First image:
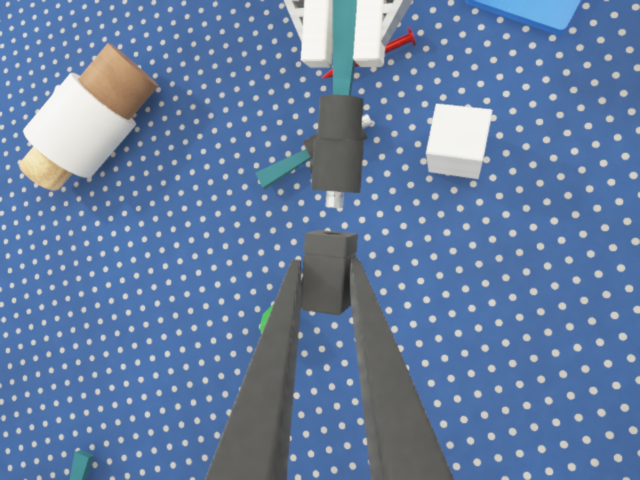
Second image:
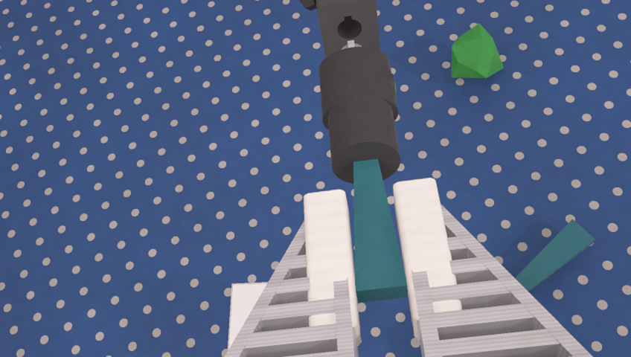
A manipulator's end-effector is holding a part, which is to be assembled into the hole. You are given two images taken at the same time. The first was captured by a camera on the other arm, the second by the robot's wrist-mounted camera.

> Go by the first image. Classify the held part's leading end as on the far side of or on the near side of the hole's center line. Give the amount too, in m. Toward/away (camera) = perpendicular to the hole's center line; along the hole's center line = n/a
0.0000 m
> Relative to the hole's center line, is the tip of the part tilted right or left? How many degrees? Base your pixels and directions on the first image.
Left, 0.1°
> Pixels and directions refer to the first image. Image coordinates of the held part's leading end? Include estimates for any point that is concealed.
(334, 207)
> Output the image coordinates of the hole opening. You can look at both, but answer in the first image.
(332, 233)
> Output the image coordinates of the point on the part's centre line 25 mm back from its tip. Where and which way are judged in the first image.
(339, 125)
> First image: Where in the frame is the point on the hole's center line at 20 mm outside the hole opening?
(336, 169)
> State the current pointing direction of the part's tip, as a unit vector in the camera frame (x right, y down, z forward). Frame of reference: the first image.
[-0.07, 0.99, 0.11]
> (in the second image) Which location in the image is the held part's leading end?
(352, 52)
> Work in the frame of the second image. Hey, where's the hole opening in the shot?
(349, 29)
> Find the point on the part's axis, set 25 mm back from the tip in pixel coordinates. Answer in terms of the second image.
(362, 133)
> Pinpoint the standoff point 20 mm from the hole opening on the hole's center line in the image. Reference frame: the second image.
(356, 88)
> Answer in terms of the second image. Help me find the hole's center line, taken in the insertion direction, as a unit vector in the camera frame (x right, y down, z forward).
[-0.05, -0.78, 0.63]
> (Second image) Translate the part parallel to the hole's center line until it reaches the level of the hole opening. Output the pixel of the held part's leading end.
(349, 29)
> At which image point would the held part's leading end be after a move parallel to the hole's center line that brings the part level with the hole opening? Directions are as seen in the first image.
(332, 233)
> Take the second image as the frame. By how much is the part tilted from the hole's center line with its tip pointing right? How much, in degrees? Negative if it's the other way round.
+0.1
